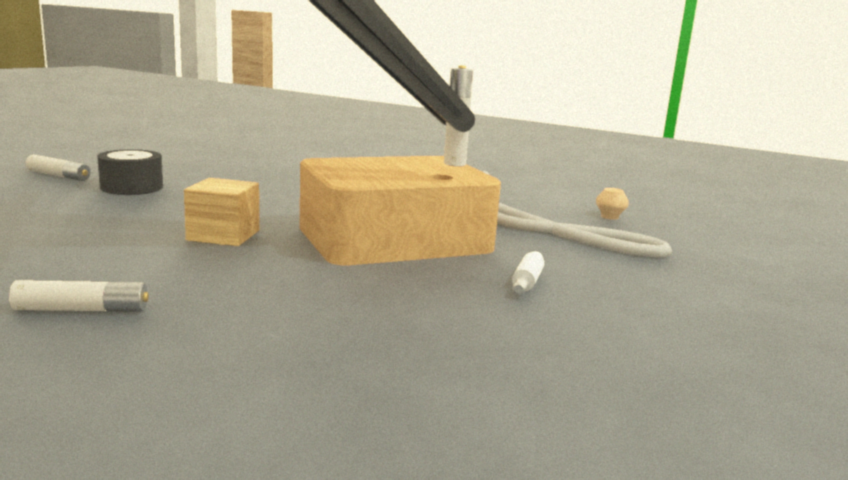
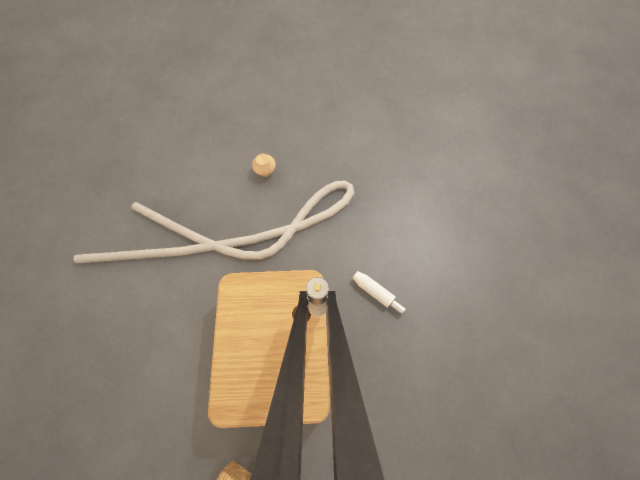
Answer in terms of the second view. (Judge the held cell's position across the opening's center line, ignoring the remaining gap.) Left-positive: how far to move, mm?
9.8 mm
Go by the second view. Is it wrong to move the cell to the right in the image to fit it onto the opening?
Yes
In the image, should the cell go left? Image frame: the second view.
Yes
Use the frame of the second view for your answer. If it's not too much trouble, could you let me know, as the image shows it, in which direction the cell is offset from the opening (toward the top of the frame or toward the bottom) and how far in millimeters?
Toward the top of the frame, 1.9 mm
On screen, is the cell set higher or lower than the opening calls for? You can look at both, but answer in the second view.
higher
